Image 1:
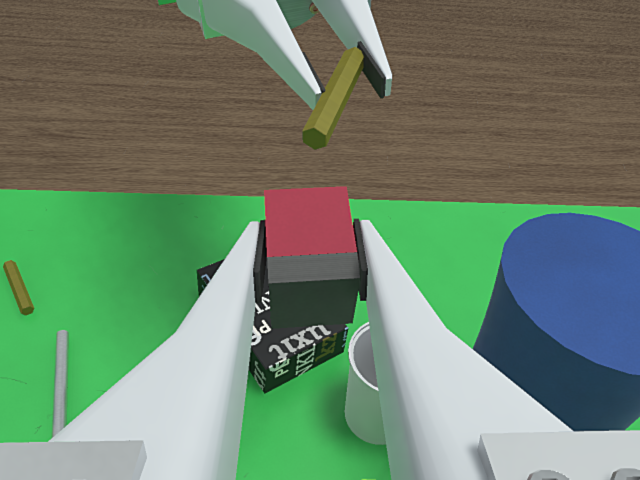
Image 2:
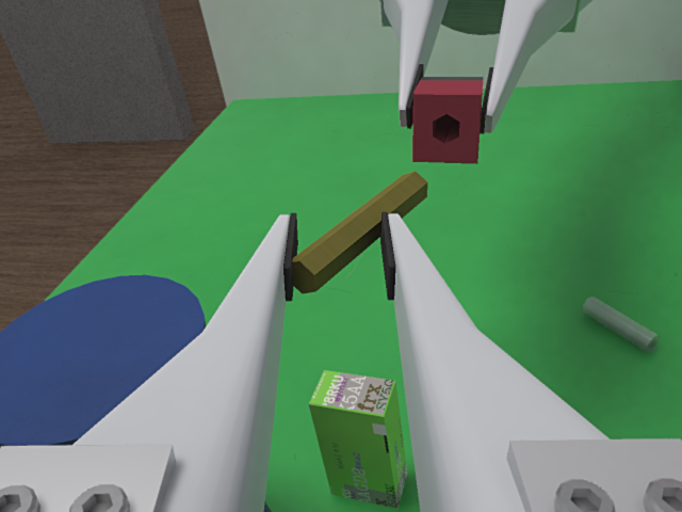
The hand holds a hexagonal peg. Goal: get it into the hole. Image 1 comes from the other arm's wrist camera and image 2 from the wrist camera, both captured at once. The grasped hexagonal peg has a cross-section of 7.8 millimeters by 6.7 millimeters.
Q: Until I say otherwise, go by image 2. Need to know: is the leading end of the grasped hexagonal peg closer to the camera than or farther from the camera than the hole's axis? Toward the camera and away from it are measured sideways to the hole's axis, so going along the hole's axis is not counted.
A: farther
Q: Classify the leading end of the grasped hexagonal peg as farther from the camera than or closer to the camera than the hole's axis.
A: farther
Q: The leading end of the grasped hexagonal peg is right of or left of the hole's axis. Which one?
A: left
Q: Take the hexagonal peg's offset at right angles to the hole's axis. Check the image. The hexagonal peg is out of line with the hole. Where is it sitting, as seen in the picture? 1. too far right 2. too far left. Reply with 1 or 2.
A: 2
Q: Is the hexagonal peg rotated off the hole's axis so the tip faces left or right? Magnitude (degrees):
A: right, 20 degrees
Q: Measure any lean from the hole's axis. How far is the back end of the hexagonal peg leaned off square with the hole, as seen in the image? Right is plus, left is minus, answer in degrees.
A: -20°
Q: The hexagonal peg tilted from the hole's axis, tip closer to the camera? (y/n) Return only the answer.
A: yes
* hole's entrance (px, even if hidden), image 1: [304, 214]
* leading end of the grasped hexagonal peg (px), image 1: [314, 138]
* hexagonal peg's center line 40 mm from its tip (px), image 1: [351, 63]
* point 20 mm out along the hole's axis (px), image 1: [298, 151]
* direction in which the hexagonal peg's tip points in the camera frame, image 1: [-0.29, 0.71, -0.64]
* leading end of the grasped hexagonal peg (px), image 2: [415, 185]
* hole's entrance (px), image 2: [446, 129]
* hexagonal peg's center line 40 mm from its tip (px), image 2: [312, 267]
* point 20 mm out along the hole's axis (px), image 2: [440, 150]
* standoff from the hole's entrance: 30.1 mm
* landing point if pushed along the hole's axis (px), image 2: [426, 149]
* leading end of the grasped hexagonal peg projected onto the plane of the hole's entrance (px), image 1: [325, 227]
